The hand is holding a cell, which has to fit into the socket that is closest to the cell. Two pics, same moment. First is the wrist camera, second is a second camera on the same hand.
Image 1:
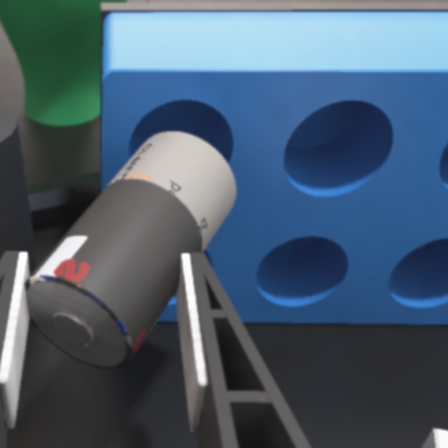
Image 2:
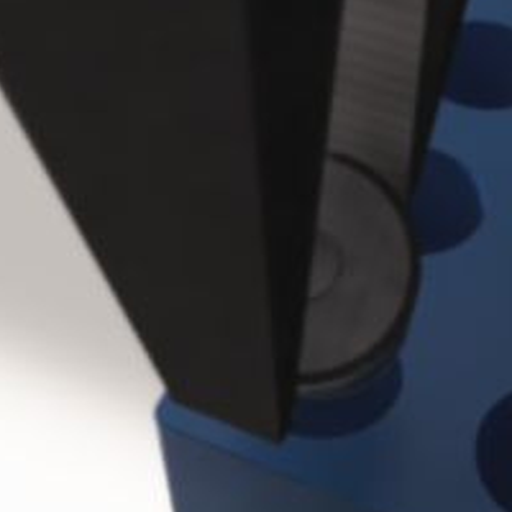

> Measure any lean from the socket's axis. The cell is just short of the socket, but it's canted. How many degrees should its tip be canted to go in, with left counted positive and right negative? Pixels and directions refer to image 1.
+31°
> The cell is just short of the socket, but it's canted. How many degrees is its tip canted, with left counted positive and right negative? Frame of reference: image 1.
-31°
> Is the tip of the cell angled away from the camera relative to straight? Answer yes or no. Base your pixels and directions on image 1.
no
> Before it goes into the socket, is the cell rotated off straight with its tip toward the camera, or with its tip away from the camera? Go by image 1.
It's rotated with its tip toward the camera.
